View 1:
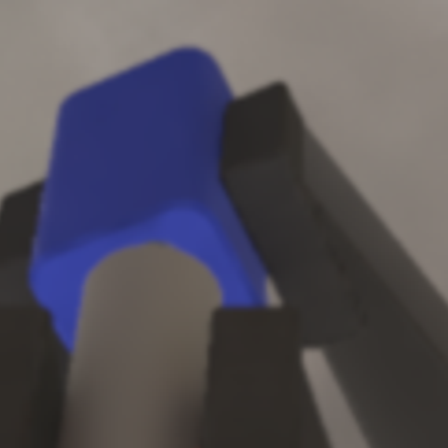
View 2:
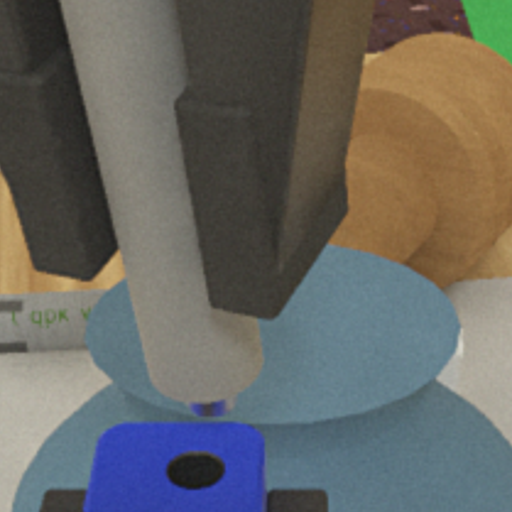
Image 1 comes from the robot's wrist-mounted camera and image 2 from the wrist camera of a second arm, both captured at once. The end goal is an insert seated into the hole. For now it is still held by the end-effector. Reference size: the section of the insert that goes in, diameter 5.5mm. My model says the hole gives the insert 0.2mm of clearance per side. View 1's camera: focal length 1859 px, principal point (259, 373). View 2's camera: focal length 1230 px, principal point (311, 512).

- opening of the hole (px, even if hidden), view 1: (169, 295)
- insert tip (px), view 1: (157, 264)
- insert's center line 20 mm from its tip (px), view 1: (139, 416)
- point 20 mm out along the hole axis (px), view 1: (163, 423)
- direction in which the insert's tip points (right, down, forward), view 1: [0.03, -0.64, 0.76]
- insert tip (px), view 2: (213, 401)
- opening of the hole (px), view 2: (195, 469)
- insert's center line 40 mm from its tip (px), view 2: (145, 46)
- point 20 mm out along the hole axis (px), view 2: (182, 311)
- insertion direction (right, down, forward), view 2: [0.00, 0.73, 0.69]
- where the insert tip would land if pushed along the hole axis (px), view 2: (215, 434)
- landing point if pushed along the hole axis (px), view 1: (158, 238)

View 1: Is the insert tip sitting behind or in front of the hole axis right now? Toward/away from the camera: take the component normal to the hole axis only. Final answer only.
in front

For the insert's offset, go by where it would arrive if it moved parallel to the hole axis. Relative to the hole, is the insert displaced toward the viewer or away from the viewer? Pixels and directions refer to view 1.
Toward the viewer

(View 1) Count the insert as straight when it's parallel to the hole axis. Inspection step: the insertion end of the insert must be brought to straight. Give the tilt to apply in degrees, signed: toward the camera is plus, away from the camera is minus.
-6°

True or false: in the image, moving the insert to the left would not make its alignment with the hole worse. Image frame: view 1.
False
